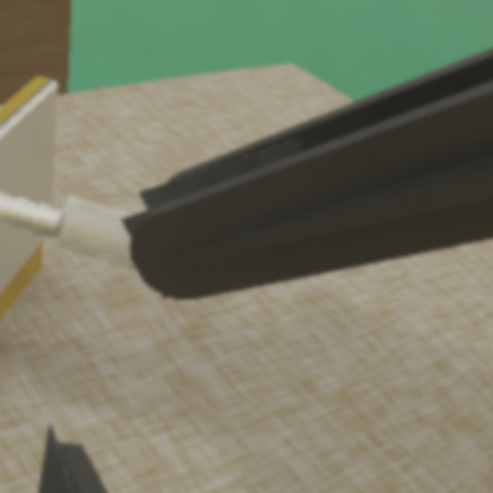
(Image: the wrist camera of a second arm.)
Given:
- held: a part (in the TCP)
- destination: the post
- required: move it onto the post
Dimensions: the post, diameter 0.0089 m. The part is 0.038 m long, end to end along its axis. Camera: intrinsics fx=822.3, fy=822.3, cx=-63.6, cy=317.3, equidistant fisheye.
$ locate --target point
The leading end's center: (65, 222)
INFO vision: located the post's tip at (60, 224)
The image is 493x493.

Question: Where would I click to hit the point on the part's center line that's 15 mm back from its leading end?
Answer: (120, 237)
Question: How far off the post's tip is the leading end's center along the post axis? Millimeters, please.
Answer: 2.2 mm
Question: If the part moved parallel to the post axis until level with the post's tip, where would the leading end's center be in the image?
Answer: (58, 220)
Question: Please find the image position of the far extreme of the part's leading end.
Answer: (72, 224)
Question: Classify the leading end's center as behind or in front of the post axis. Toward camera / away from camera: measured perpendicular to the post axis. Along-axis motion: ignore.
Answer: in front
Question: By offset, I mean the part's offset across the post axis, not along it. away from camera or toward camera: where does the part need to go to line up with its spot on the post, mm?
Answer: away from camera, 3.2 mm
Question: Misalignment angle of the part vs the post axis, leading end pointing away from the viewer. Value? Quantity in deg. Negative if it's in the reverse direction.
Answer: 0
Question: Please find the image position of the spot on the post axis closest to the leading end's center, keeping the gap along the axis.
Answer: (68, 227)
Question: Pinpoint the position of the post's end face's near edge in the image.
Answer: (56, 223)
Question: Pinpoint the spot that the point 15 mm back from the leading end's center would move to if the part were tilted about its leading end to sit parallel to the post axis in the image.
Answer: (120, 237)
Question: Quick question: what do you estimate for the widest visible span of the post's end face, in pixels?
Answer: 26 px
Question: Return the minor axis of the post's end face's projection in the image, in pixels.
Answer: 8 px
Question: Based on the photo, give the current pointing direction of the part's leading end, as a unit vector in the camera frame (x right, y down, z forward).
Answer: [-0.87, -0.29, 0.40]
